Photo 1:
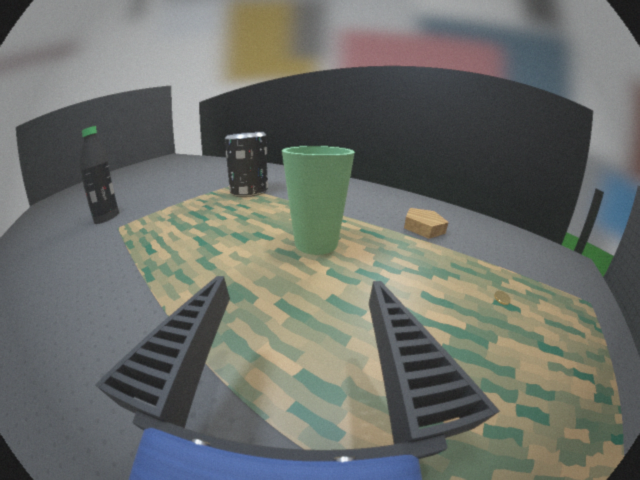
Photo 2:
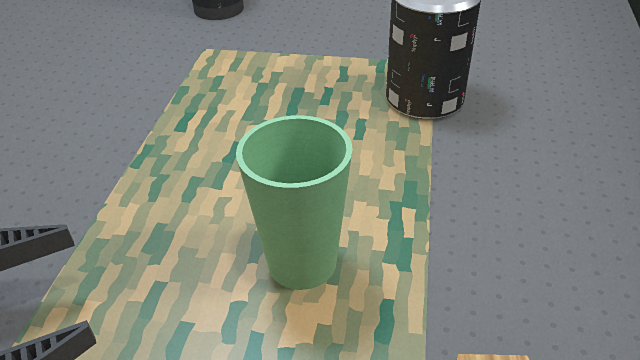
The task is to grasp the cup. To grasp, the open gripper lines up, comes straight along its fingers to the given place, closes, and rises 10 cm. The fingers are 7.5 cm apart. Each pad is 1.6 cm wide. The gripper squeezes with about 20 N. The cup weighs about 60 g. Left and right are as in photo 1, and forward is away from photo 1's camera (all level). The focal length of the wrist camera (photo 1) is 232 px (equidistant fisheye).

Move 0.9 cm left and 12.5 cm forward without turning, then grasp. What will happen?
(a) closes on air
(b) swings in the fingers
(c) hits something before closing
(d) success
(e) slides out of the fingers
c

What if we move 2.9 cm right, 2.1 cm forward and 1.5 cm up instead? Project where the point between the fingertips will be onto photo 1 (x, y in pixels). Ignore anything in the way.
[352, 246]

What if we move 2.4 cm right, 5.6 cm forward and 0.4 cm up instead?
[337, 233]

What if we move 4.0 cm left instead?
[222, 287]

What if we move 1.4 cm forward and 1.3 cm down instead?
[299, 293]
